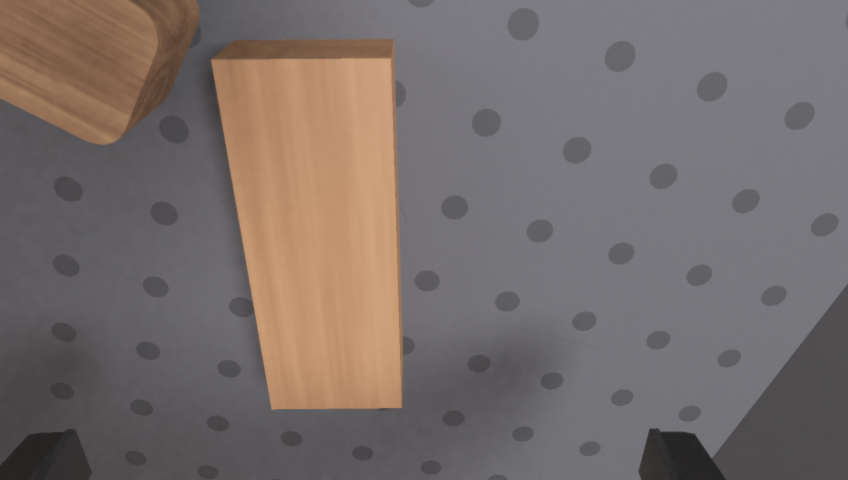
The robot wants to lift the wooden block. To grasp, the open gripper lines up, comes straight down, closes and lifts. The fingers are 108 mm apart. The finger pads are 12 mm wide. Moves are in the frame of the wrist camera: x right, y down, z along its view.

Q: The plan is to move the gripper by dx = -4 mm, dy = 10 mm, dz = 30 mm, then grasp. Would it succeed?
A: No
